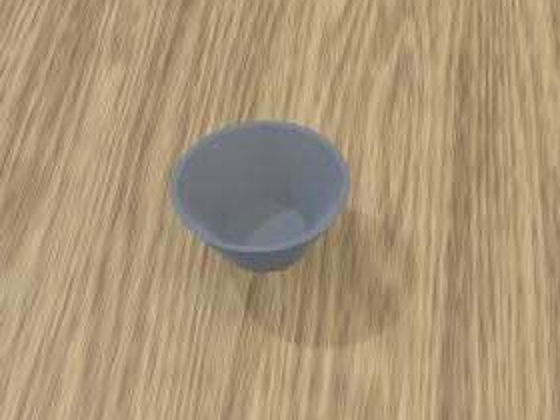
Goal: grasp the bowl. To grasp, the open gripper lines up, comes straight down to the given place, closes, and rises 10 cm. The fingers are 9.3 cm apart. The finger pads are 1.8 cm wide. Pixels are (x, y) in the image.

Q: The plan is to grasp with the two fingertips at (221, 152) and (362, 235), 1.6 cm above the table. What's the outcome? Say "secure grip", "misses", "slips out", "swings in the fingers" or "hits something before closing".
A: secure grip
